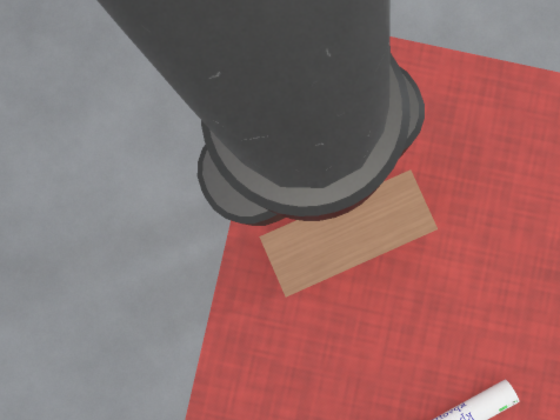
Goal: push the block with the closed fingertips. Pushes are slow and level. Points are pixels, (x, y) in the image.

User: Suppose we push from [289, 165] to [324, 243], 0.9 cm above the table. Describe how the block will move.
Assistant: It slides, and turns counterclockwise by about 25° (seen from above).
